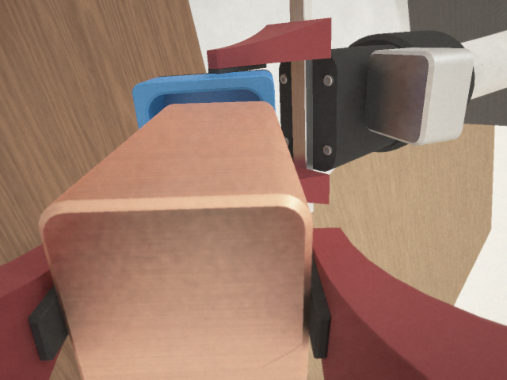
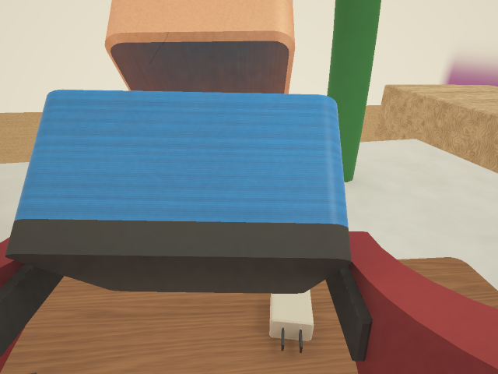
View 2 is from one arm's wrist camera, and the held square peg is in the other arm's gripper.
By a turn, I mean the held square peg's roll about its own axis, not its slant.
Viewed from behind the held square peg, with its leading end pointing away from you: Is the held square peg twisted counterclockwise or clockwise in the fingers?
counterclockwise
